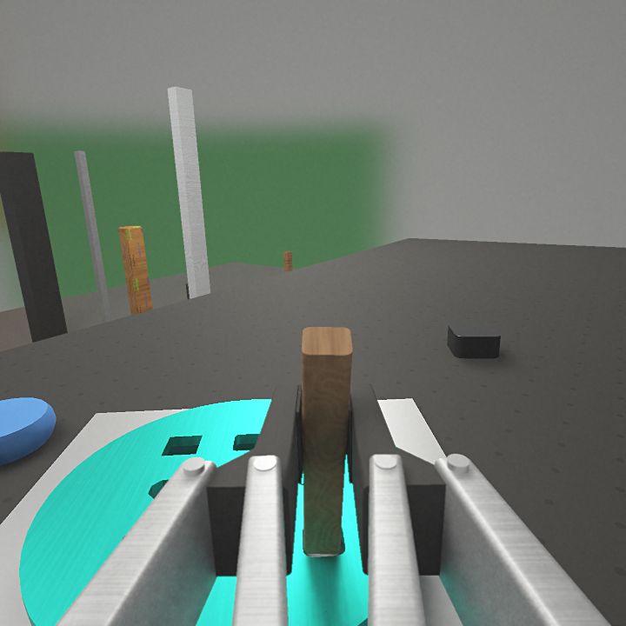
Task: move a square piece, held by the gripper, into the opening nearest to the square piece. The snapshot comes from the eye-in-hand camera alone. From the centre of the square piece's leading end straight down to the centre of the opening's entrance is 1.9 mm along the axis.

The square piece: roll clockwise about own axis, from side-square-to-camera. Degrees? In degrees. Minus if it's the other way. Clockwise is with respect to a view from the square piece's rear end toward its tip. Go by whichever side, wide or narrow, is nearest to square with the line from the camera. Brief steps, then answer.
Across its tip, its midline runs from [303, 536] to [339, 536]
Square to the camera, that would run from [303, 535] to [339, 537]
So it's rolled about 2° anticlockwise
Final answer: -2
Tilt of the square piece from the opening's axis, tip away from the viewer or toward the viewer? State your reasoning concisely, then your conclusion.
If it were straight, the square piece would be seen about 47° from end-on
It's seen about 32° from end-on
Its rear end leans 47 - 32 = 15° toward the viewer, so its tip points away from the viewer
Final answer: Away
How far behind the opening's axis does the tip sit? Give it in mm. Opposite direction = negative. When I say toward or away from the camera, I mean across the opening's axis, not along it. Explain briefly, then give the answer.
Tip at [321, 536], opening at [323, 539]
Gap along the axis ≈ 1.9 mm
Pushed straight in, it lands at [321, 540]
Its miss has a component of 1.3 px toward the viewer
Scale that way ≈ 2.17 px/mm
Offset = 1.3 / 2.17 = 0.6 mm
Final answer: -0.6
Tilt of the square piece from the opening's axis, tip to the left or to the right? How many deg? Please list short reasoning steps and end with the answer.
Tip at [321, 536]
50 mm back along its center line: [324, 435]
If it were straight, that would be at [318, 410]
The difference has a component of 4.8 px to the right
At about 3.2 px/mm, that's 4.8 / 3.2 = 1.5 mm
Its rear end leans asin(1.5 / 50) = 2° that way, so its tip points to the left
Final answer: Left, 2°
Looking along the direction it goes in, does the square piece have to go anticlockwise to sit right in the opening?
Yes
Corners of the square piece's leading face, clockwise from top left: [304, 519], [339, 520], [340, 554], [303, 553]
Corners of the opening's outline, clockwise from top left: [302, 525], [341, 523], [346, 554], [303, 557]
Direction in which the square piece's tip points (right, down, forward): [0.00, 0.86, 0.51]
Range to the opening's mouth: 17.7 cm
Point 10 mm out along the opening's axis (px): [322, 516]
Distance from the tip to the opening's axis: 0.8 mm
